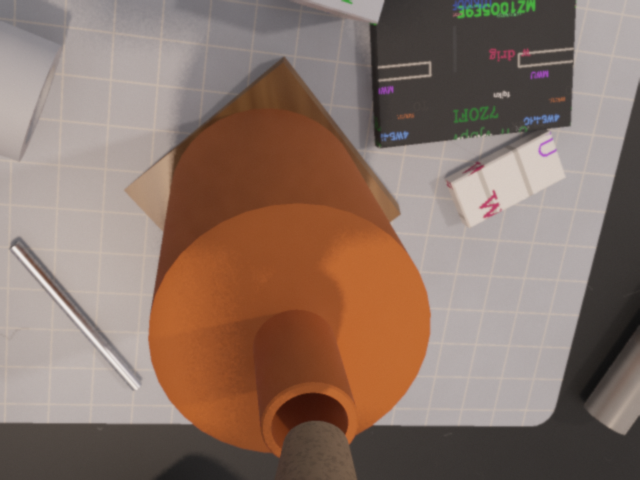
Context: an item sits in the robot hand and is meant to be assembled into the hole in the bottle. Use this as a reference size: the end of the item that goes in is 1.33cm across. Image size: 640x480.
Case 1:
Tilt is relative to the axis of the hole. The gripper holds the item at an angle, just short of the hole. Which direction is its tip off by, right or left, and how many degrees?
Right, 7 degrees
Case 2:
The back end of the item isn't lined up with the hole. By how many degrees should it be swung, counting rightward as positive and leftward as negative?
+7°
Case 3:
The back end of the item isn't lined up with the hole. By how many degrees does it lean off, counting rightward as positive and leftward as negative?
-7°
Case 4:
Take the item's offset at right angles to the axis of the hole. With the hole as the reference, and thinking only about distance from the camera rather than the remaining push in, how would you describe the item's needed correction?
Further from the camera
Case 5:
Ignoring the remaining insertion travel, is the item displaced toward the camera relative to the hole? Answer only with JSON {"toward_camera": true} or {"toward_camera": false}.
{"toward_camera": true}
